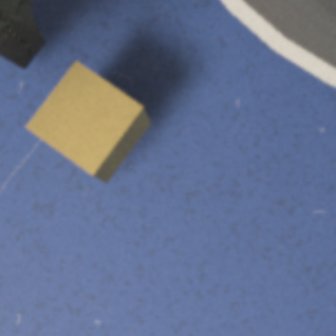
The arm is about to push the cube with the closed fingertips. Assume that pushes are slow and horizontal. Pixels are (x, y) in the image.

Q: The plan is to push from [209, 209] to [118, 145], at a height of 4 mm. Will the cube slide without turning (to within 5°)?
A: Yes
